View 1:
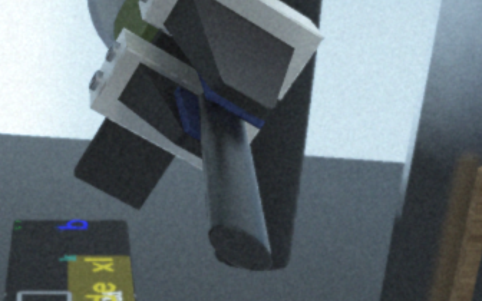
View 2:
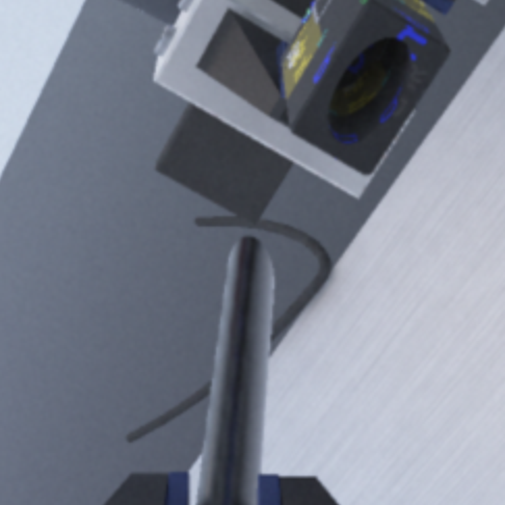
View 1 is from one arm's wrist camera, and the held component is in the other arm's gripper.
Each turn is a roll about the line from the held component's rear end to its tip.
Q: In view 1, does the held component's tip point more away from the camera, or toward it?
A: Toward
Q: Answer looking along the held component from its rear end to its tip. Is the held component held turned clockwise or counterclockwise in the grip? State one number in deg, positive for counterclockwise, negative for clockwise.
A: 4.4
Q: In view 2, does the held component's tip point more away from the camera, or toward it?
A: Away
